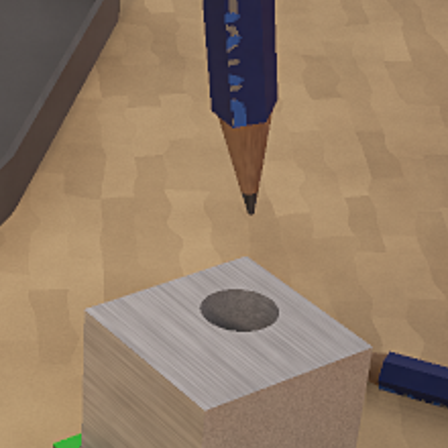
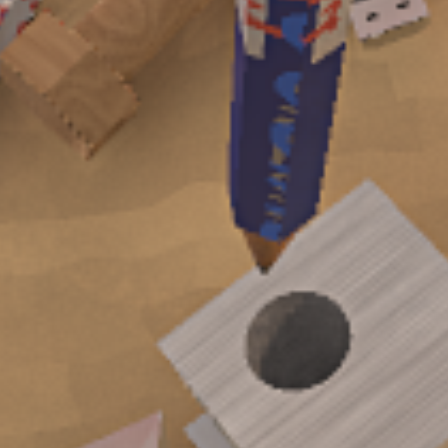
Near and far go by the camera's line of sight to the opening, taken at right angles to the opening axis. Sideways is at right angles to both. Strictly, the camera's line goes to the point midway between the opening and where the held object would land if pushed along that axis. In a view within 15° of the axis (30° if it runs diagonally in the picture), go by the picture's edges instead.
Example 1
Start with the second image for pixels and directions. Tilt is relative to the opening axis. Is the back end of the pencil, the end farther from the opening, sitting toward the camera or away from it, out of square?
Toward the camera
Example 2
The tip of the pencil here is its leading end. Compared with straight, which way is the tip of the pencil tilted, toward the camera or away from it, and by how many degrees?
Away from the camera, 15°
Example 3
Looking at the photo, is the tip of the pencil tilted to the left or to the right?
To the left.
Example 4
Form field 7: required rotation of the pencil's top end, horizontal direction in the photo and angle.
Left, 11°
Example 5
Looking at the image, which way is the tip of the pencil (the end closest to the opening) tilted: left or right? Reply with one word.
left
